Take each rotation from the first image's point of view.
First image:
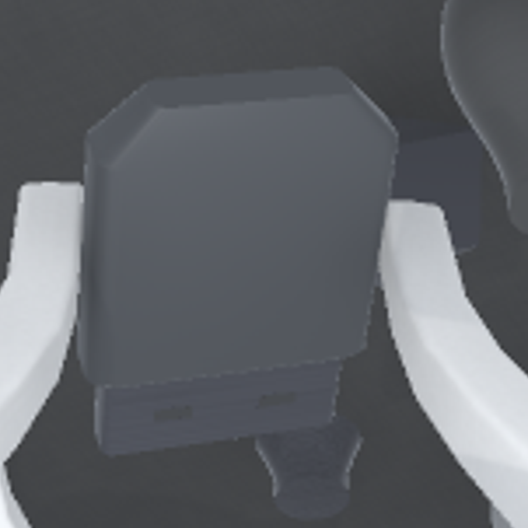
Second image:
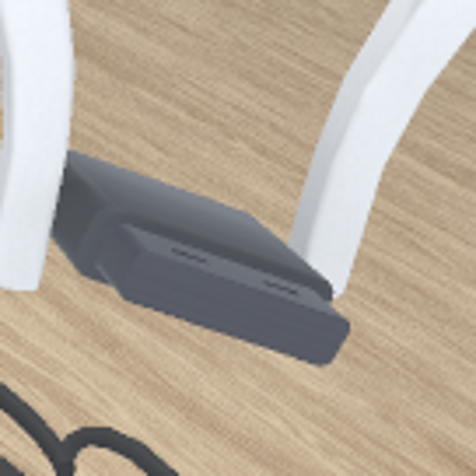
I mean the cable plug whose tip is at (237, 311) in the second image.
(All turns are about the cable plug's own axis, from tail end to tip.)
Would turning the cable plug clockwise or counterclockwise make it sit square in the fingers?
Clockwise
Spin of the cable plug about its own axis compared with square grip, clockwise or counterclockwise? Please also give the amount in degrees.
Counterclockwise, 15°
